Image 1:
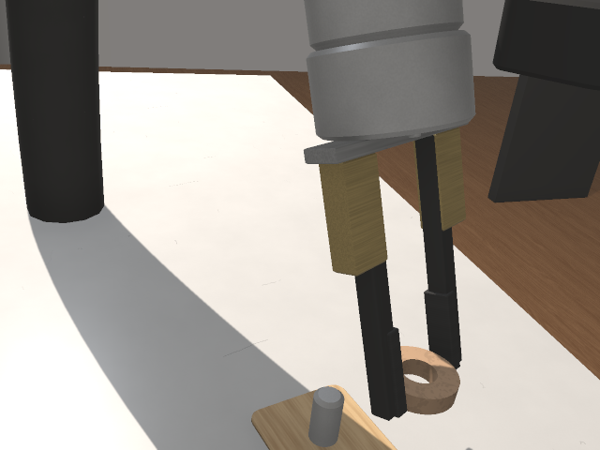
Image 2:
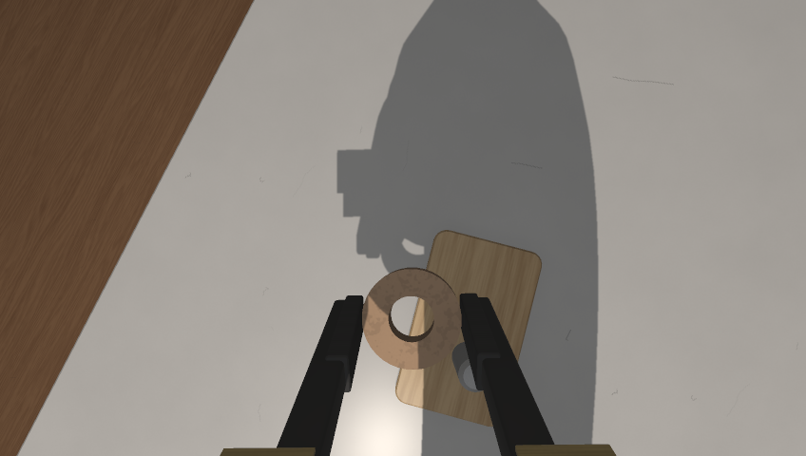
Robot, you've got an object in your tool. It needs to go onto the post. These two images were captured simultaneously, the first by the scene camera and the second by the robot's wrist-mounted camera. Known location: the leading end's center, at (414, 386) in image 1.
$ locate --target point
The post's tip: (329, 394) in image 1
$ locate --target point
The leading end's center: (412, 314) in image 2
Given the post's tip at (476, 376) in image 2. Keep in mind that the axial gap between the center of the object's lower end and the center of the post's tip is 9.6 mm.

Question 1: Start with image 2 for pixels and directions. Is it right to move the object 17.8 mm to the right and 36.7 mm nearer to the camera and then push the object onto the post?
No. That move goes the wrong way. Tilt the object's rear end 4 degrees to the right, pivoting on its leading end. Shift the object 17.8 mm to the right and 36.7 mm further from the camera. Then guide it straight on.
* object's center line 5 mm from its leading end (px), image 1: (416, 378)
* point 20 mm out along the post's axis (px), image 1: (334, 362)
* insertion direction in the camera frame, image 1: [-0.10, 0.88, 0.46]
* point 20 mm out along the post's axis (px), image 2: (485, 395)
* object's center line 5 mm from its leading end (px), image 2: (411, 316)
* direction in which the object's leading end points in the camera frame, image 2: [0.08, 0.03, 1.00]
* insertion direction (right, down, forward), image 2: [0.02, 0.03, 1.00]
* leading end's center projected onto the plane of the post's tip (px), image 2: (412, 310)
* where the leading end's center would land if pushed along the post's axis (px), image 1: (411, 401)
